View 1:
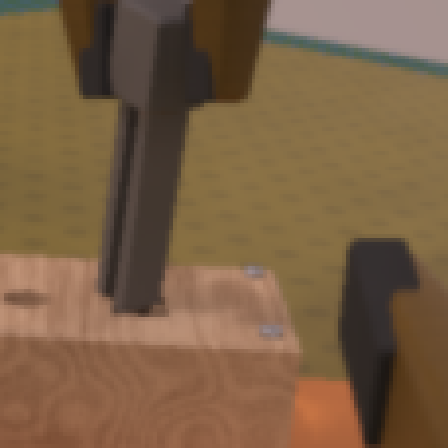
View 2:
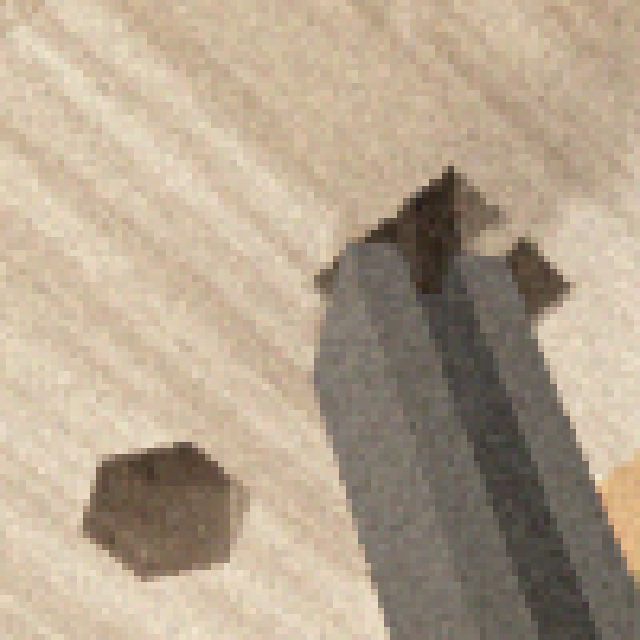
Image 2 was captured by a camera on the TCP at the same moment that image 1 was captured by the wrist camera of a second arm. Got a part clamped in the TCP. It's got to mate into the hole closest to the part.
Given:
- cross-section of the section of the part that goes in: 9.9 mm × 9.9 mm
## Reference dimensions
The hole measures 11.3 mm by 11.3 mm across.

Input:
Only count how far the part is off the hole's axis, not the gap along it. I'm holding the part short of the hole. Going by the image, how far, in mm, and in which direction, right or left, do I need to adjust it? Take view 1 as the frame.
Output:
3 mm, right

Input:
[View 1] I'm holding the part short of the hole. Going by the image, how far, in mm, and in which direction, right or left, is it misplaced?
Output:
3 mm, left

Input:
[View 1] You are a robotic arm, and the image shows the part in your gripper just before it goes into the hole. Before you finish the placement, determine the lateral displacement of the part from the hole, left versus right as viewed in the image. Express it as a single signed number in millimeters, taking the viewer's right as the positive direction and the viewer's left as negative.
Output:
-3 mm

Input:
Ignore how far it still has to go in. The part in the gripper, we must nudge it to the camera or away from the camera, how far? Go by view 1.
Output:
To the camera, 1 mm.

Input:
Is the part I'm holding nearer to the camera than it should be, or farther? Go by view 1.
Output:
It's farther than it should be.

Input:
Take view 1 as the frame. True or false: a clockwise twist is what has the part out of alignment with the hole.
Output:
False

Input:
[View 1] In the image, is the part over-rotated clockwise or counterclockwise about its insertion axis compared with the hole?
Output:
counterclockwise

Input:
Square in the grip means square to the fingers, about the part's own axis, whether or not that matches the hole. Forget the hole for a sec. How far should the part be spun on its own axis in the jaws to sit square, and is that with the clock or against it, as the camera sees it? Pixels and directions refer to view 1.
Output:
19 degrees against the clock

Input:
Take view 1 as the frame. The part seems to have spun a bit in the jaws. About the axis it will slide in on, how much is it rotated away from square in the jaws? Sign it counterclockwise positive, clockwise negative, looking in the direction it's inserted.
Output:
-19°

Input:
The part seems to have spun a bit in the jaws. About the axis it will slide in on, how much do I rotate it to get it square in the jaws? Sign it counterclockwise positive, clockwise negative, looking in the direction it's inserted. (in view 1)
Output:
19°

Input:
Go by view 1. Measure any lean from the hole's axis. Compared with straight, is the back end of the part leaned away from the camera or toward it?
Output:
Toward the camera

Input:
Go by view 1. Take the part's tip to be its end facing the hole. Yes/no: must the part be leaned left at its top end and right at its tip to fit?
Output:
yes
